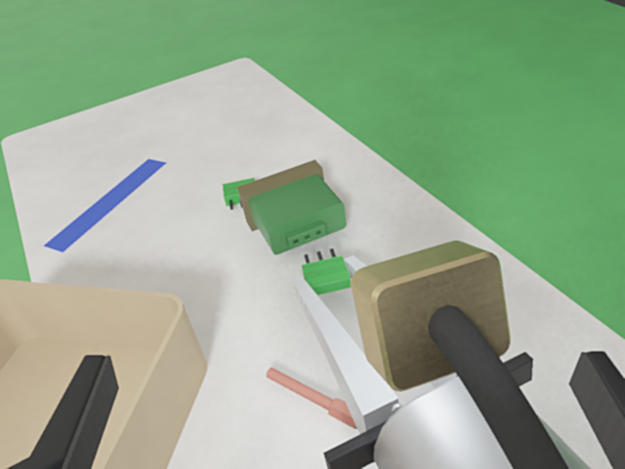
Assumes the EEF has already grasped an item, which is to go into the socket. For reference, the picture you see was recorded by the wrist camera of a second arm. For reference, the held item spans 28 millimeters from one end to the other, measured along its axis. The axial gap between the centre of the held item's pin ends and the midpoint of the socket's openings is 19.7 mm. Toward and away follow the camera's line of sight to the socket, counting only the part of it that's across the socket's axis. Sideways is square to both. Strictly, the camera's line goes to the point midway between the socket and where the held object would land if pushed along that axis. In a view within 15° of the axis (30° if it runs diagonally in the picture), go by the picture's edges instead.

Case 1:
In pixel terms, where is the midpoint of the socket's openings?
(307, 237)
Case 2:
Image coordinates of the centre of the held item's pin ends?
(318, 252)
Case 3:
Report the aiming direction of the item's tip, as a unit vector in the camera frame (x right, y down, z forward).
[-0.23, -0.70, 0.67]
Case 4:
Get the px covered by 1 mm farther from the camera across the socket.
1.1
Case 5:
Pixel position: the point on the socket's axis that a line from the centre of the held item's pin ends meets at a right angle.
(320, 255)
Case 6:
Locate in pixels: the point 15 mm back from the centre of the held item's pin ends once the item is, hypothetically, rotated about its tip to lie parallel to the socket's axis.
(329, 267)
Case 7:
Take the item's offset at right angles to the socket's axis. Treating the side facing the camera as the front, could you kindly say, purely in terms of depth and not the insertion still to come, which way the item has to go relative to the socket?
Toward the back
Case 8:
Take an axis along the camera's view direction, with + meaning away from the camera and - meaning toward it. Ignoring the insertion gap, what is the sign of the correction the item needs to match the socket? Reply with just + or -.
+
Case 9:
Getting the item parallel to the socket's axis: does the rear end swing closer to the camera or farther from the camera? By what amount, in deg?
3.0 degrees closer
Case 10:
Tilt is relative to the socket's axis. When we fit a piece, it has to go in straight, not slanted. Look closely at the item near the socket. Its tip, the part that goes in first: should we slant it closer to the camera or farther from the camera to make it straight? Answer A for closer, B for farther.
B
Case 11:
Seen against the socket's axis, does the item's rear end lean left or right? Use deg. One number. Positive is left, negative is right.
13.7
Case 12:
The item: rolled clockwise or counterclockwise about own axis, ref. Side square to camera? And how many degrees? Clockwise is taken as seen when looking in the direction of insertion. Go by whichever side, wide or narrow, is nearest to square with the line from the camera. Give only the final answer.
6.7 degrees clockwise
